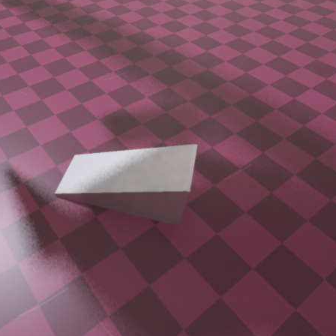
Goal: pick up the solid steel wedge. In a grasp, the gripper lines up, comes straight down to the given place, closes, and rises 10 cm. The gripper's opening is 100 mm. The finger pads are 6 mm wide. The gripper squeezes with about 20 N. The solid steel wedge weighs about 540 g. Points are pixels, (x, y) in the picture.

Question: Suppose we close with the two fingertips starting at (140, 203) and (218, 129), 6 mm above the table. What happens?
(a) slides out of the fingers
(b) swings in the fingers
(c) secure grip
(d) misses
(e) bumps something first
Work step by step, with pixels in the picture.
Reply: Way in: a finger hits the solid steel wedge at (145, 185).
Answer: e
